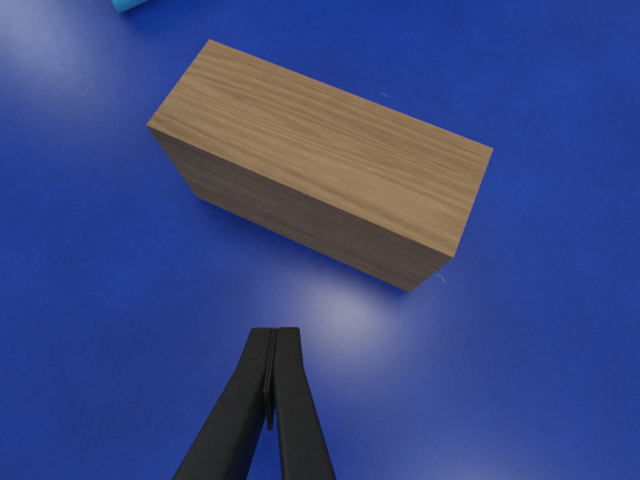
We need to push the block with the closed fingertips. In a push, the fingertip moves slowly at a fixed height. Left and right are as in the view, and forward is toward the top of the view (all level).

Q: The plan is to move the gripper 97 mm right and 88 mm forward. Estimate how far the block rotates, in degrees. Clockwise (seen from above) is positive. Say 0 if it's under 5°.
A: -35

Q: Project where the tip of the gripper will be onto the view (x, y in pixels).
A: (484, 155)
